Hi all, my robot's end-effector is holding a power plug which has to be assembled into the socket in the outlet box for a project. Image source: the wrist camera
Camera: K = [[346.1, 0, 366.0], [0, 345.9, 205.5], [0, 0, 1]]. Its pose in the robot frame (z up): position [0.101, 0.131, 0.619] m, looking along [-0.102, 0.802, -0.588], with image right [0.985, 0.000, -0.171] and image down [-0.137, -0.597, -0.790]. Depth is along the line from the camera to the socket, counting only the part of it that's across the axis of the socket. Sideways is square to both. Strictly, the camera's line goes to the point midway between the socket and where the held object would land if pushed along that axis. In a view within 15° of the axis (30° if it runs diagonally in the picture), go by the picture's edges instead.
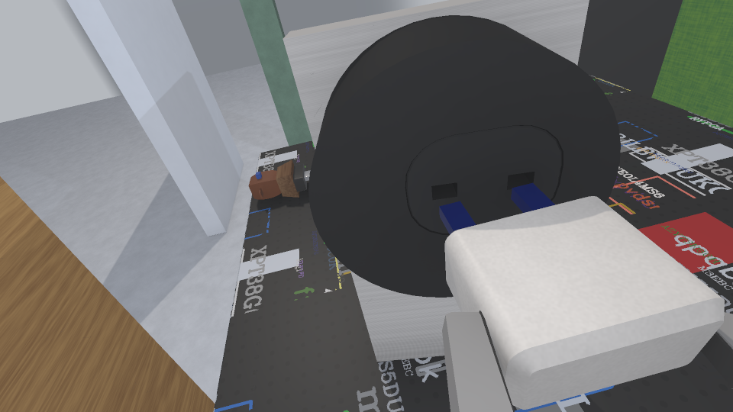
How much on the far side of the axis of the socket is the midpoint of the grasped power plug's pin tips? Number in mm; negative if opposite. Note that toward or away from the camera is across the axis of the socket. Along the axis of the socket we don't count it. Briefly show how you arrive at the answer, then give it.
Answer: Tip at (485, 198), socket at (482, 186)
Gap along the axis ≈ 2.6 mm
Pushed straight in, it lands at (482, 193)
Its miss has a component of 7.3 px further from the camera
Scale that way ≈ 2.65 px/mm
Offset = 7.3 / 2.65 = 2.8 mm
Answer: 2.8
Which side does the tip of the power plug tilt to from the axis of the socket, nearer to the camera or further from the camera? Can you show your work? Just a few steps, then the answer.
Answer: If it were straight, the power plug would be seen about 40° from end-on
It's seen about 46° from end-on
Its back end leans 46 - 40 = 6° further from the camera, so its tip points nearer to the camera
Answer: nearer
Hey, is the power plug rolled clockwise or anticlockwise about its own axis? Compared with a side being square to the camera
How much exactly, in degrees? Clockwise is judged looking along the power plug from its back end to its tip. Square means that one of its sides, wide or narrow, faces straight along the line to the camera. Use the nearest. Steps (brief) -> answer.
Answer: Across its tip, its midline runs from (438, 210) to (530, 187)
Square to the camera, that would run from (445, 226) to (527, 169)
So it's rolled about 30° clockwise
Answer: clockwise, 30 degrees
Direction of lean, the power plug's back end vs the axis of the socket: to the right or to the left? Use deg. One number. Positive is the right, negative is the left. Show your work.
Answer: Tip at (485, 198)
50 mm back along its center line: (609, 358)
If it were straight, that would be at (562, 361)
The difference has a component of 45.6 px to the right
At about 6.07 px/mm, that's 45.6 / 6.07 = 7.5 mm
Its back end leans asin(7.5 / 50) = 9° that way, so its tip points to the left
Answer: 9
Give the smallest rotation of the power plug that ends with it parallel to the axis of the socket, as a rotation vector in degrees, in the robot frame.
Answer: [-2, 0, -10]
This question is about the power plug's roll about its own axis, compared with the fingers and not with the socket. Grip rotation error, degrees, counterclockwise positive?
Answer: +10°
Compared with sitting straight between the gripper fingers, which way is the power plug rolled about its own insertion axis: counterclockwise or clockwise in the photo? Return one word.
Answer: counterclockwise
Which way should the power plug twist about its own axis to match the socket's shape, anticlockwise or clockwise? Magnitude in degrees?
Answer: 0 degrees
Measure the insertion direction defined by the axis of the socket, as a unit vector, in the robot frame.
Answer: [0.00, 1.00, 0.00]
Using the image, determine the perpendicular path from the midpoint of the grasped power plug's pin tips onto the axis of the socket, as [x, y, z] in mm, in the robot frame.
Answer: [-0.2, 0.0, 2.9]
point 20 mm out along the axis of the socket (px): (503, 230)
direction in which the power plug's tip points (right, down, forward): [-0.18, -0.59, 0.79]
